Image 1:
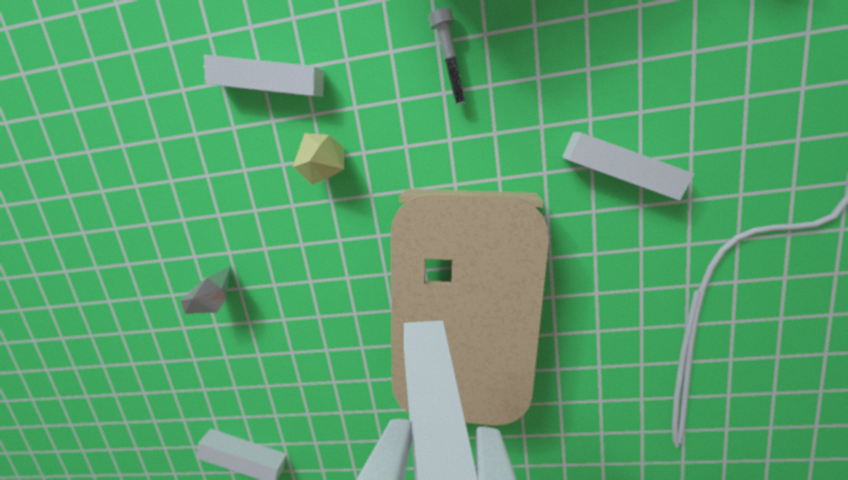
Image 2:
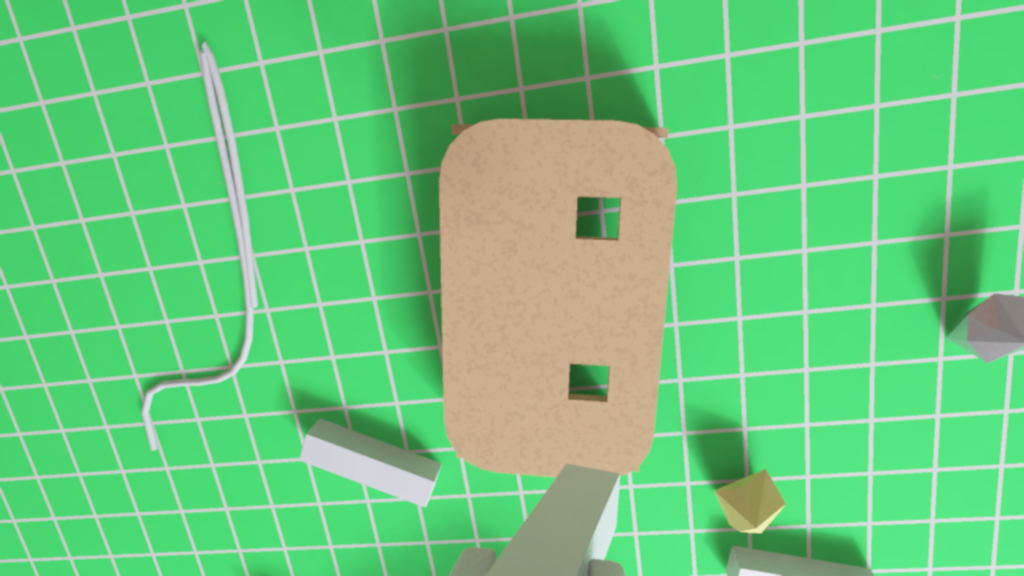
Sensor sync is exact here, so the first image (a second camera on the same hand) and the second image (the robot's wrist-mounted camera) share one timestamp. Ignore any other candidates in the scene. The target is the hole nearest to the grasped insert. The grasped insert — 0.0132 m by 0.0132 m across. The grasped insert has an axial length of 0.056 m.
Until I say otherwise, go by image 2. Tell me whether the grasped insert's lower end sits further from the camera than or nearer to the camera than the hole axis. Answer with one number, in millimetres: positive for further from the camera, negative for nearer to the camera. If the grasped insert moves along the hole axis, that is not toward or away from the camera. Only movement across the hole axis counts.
0
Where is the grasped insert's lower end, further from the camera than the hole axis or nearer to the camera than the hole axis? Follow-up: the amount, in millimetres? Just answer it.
0 mm
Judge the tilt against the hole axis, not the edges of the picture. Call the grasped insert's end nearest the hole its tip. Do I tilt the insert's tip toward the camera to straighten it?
Yes.
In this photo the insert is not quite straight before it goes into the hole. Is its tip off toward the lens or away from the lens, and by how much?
Away from the lens, 14°
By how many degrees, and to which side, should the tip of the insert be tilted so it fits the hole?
12° to the left
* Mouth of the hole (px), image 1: (438, 272)
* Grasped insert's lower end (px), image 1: (423, 336)
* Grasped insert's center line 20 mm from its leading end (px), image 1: (429, 381)
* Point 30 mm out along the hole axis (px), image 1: (432, 296)
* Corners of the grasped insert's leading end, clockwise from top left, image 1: (403, 322), (442, 320), (441, 349), (404, 351)
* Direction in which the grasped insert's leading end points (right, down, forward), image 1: [-0.10, -0.48, 0.87]
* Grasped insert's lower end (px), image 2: (591, 494)
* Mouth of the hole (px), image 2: (588, 383)
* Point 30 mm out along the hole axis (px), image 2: (589, 426)
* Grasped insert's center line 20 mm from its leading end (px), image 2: (572, 530)
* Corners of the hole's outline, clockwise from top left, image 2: (569, 363), (609, 365), (607, 402), (567, 399)
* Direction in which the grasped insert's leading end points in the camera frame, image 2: [0.33, -0.04, 0.94]
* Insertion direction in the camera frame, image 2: [0.12, -0.28, 0.95]
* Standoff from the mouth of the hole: 63 mm
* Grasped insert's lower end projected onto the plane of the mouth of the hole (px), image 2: (588, 382)
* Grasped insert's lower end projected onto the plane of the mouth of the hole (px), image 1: (438, 272)
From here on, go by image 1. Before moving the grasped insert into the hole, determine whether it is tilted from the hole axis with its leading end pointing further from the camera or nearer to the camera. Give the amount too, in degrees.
10° nearer
